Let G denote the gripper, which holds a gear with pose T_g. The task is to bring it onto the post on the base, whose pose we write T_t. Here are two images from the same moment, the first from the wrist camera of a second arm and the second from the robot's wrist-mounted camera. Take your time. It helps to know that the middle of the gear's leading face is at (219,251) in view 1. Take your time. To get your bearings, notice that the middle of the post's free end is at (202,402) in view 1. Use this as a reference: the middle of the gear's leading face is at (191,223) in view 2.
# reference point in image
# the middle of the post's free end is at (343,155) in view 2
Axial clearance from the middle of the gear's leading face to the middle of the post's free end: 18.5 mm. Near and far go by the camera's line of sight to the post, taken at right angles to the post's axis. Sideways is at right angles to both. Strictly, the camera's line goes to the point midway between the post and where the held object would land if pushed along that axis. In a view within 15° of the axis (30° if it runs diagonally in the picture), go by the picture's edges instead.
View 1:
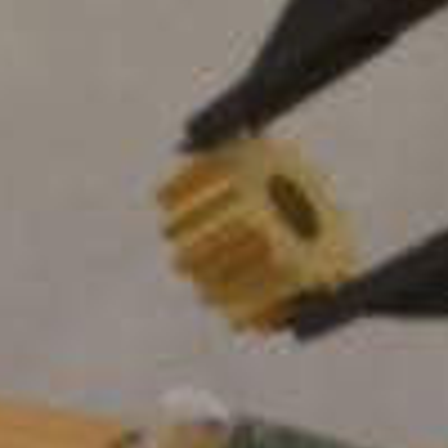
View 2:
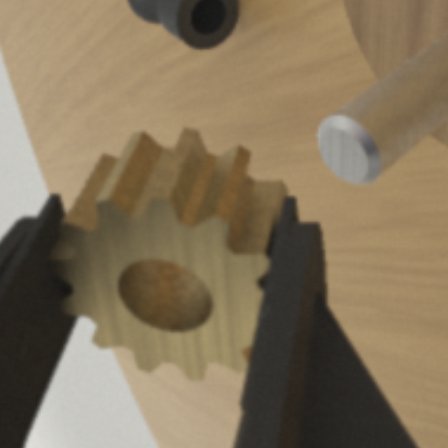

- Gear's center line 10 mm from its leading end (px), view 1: (284,213)
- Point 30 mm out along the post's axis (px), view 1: (300,193)
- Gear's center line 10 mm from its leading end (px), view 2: (168,287)
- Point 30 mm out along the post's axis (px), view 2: (150,305)
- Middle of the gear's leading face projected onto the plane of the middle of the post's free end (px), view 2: (302,142)
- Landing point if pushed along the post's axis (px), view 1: (162,376)

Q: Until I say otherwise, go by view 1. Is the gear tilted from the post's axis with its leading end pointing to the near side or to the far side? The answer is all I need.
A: Far side

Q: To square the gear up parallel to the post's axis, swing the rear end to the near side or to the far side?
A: Far side

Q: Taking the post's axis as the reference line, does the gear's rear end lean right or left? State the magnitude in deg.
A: Right, 30°

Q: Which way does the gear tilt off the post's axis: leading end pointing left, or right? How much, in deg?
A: Left, 30°

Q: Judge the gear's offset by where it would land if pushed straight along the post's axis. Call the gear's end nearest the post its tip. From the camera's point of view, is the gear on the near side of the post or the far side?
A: The far side.

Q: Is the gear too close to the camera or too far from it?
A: Too far

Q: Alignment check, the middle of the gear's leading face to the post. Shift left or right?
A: Right

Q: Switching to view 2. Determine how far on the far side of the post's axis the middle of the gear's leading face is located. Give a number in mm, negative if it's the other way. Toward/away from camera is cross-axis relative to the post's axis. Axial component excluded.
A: 4.6

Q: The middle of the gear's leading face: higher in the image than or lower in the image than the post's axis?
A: Higher

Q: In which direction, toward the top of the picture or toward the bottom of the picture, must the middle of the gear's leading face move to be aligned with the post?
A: Down
